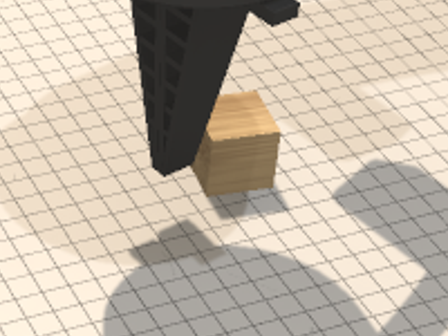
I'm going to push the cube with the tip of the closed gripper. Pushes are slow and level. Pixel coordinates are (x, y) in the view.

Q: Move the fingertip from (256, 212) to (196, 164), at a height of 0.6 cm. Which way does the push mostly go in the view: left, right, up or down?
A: left

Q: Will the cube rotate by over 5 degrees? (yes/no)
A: yes
